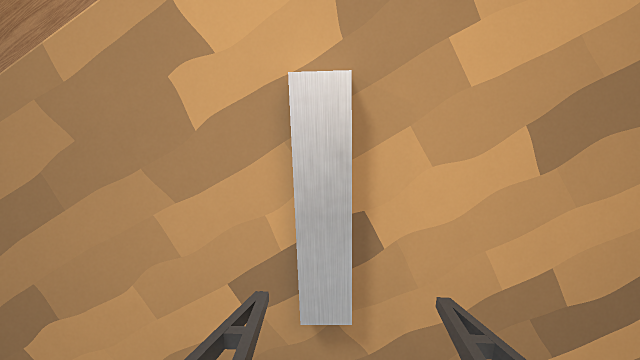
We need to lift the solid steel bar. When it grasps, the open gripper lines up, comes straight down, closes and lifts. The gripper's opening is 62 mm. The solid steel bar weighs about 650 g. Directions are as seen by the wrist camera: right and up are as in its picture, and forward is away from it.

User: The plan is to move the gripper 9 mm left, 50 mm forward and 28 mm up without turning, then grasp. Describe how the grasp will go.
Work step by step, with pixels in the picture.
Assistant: Open fingertips: (268, 209) and (384, 212)
Their height above the table: 24 mm
Way in: clear.
Between the pads: nothing. They close 7 mm short of it.
Answer: The fingers miss it, and close on air.

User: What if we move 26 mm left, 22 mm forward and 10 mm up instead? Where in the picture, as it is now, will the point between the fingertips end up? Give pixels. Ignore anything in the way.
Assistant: (288, 258)

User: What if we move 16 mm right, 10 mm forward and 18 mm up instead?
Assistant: (389, 244)
